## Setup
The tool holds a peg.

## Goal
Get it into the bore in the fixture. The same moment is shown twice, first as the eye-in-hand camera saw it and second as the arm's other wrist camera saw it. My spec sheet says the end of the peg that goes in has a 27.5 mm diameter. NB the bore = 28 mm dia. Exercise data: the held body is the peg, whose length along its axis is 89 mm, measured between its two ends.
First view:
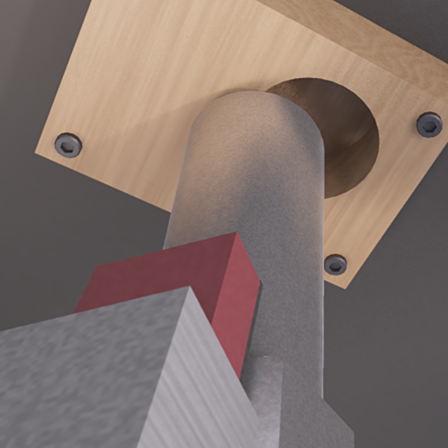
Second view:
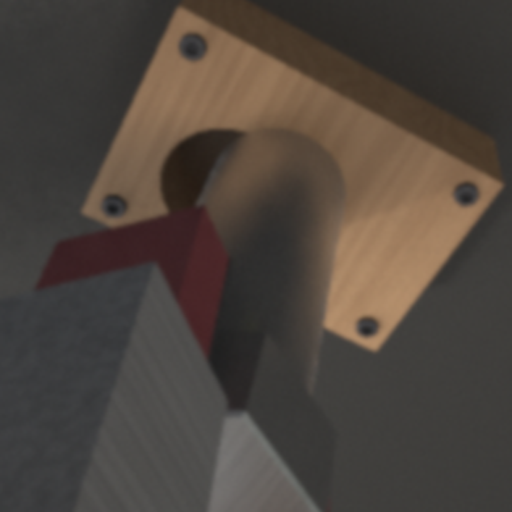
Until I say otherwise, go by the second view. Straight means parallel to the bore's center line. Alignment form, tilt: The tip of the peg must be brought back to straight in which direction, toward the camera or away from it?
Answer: The tip must be brought back 3° toward the camera.

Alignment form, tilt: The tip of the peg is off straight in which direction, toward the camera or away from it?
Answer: The tip is off straight by 3° away from the camera.

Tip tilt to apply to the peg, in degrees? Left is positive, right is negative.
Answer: +3°

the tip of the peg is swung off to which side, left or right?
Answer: right

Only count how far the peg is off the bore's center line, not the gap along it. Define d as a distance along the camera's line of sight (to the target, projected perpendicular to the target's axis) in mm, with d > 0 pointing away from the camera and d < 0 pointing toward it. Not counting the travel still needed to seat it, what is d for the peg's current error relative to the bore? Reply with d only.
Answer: -4.1
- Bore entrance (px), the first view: (311,141)
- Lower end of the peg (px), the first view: (256,151)
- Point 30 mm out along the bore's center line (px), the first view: (302,223)
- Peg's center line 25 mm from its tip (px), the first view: (248,226)
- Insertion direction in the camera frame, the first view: [-0.01, -0.61, 0.79]
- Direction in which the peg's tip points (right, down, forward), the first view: [-0.05, -0.66, 0.75]
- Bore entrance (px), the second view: (227,189)
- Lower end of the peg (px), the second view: (278,191)
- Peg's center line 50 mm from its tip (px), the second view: (234,329)
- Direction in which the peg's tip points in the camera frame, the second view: [0.07, -0.50, 0.87]
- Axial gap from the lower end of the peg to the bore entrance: 2.2 mm
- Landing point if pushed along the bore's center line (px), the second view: (280,186)
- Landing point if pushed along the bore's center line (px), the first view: (257,146)
